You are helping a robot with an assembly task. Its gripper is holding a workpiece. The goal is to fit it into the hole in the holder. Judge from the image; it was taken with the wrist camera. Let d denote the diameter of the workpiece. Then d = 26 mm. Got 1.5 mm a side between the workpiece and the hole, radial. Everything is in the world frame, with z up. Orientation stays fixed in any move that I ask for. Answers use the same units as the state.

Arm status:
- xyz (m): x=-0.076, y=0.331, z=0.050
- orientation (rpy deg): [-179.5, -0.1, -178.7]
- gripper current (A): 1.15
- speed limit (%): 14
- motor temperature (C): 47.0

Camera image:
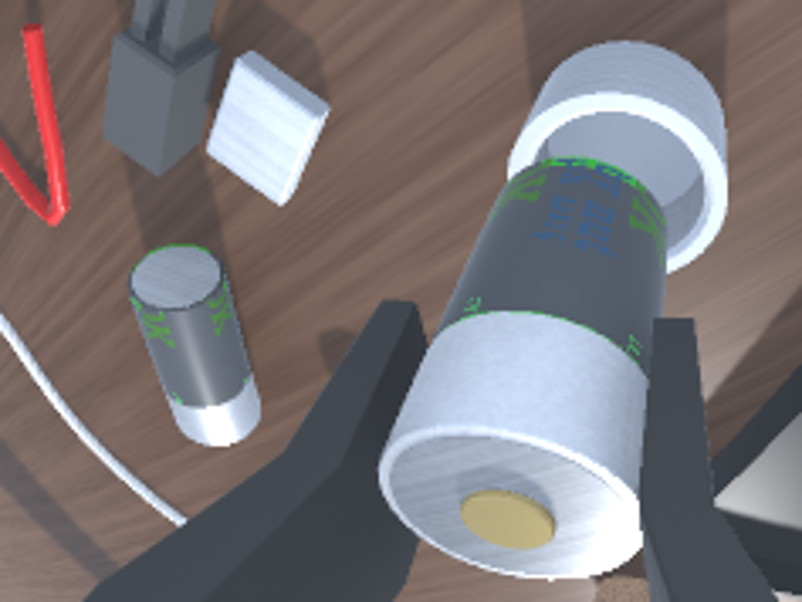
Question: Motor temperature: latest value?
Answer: 47.0 C

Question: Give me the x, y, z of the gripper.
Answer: x=-0.076, y=0.331, z=0.050
